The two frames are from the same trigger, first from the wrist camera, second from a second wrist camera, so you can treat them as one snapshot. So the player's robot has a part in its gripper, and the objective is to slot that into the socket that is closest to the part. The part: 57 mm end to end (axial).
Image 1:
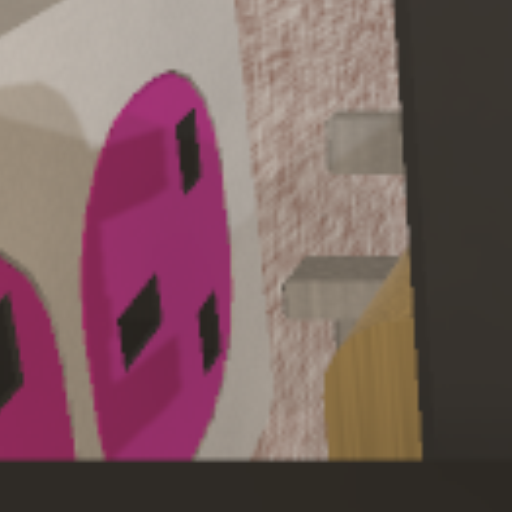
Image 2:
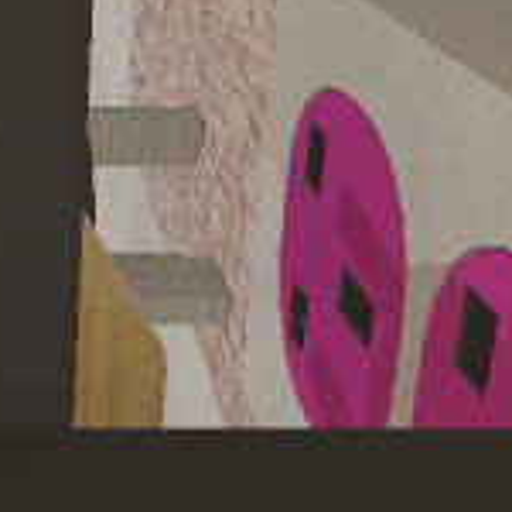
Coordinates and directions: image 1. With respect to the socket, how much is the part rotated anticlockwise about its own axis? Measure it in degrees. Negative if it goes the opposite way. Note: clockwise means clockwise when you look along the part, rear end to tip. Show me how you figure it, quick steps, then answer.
Across its tip, its midline runs from (305, 135) to (317, 385)
Matched to the socket, that would run from (301, 140) to (322, 377)
So it's rolled about 7° clockwise
So: -7
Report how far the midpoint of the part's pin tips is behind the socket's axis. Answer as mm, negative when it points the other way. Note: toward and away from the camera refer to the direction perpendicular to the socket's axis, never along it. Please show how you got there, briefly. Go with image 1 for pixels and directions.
Image 1: tip at (312, 262), socket at (168, 284)
Image 2: tip at (208, 252), socket at (332, 276)
Let g be the gap along the axis, d the offset away from image 1's camera, and s the offset downward in image 1
s ≈ -2.3 mm
In image 1 it looks 14.3 mm out along the axis: 0.94 g + 0.35 d = 14.3
In image 2 it looks -2.8 mm across the axis (down is positive): -0.82 d - 0.57 s = -2.8
Solving: g = 13.3 mm, d = 5.0 mm
So: 5.0
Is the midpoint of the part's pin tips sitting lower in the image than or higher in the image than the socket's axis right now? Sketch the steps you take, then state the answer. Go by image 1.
Tip at (312, 262), socket at (168, 284)
Gap along the axis ≈ 13.4 mm
Pushed straight in, it lands at (187, 262)
Its miss has a component of 22.4 px toward the top of the picture
Scale that way ≈ 9.59 px/mm
Offset = 22.4 / 9.59 = 2.3 mm
So: Higher
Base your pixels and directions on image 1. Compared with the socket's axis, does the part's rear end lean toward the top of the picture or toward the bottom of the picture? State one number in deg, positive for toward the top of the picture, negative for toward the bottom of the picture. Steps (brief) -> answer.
Tip at (312, 262)
10 mm back along its center line: (405, 262)
If it were straight, that would be at (405, 262)
The difference has a component of 0.0 px toward the top of the picture
At about 9.38 px/mm, that's 0.0 / 9.38 = 0.0 mm
Its rear end leans asin(0.0 / 10) = 0° that way
So: 0
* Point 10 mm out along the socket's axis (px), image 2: (247, 276)
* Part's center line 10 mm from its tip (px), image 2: (126, 252)
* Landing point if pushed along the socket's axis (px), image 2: (316, 252)
